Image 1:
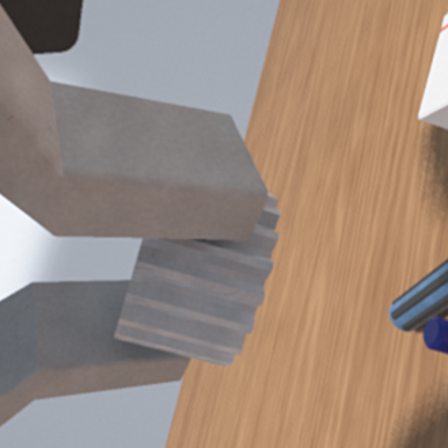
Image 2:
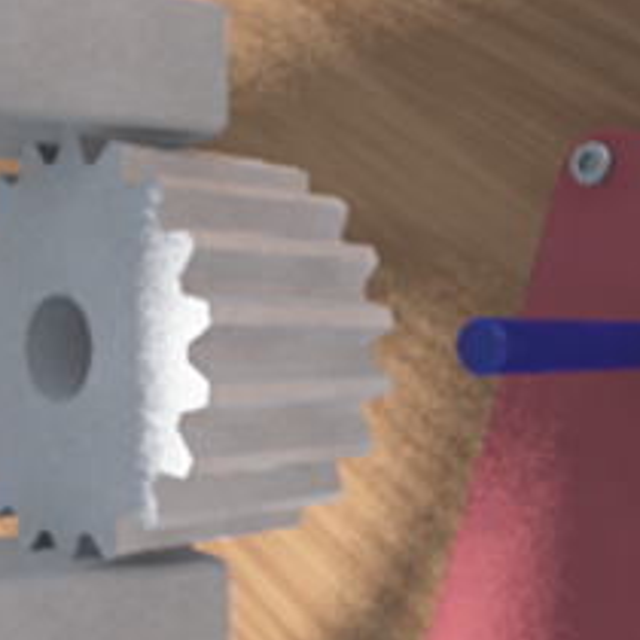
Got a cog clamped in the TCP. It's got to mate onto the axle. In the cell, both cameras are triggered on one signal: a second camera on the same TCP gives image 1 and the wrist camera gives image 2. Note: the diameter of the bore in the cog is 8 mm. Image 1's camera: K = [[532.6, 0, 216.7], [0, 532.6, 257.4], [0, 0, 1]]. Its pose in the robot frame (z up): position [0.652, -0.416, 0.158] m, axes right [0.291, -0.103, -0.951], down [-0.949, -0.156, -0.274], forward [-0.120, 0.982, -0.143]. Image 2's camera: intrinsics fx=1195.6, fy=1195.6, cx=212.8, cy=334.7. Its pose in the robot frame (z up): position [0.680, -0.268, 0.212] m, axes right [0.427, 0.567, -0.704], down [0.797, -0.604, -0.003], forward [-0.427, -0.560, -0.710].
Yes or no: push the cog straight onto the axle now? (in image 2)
Yes. It's lined up and straight, so guide it straight on.
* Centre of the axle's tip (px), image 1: (430, 332)
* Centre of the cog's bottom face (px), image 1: (247, 279)
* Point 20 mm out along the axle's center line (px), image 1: (332, 304)
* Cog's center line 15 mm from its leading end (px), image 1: (165, 256)
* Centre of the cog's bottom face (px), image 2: (243, 346)
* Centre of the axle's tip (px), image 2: (477, 346)
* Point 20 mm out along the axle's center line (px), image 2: (361, 347)
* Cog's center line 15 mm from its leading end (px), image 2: (107, 347)
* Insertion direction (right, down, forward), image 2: [0.70, 0.00, 0.71]
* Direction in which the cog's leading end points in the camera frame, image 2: [0.70, 0.00, 0.71]
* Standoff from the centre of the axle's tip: 36.4 mm
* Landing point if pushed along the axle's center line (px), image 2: (478, 345)
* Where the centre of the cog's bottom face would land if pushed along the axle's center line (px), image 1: (429, 331)
